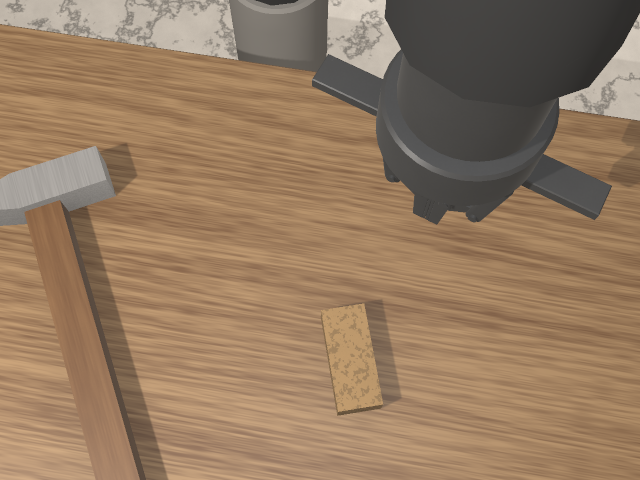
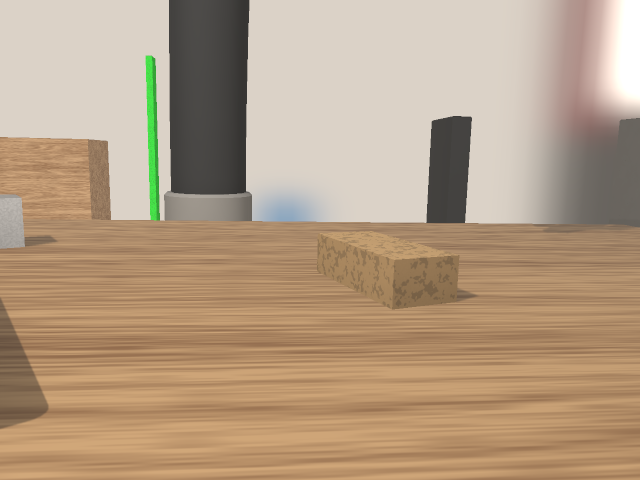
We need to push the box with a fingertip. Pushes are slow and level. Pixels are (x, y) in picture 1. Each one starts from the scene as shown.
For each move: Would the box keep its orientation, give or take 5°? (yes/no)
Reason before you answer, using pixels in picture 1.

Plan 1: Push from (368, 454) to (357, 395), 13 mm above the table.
Center of mass: (350, 359)
The line of the push goes through the center of mass.
That leaves almost no lever to turn it.
Answer: yes

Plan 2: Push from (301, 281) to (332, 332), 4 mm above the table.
Center of mass: (350, 359)
The line of the push goes through the center of mass.
That leaves almost no lever to turn it.
Answer: yes

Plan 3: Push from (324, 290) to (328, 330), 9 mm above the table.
Center of mass: (350, 359)
Looking along the push, its line passes 14 mm right of the center of mass.
Pushing on the right turns it counterclockwise.
Answer: no

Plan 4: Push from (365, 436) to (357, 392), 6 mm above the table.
Center of mass: (350, 359)
Looking along the push, its line passes 1 mm right of the center of mass.
That leaves almost no lever to turn it.
Answer: yes

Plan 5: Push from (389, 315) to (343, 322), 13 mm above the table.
Center of mass: (350, 359)
Looking along the push, its line passes 27 mm right of the center of mass.
Pushing on the right turns it counterclockwise.
Answer: no

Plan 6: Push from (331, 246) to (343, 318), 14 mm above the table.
Center of mass: (350, 359)
The line of the push goes through the center of mass.
That leaves almost no lever to turn it.
Answer: yes
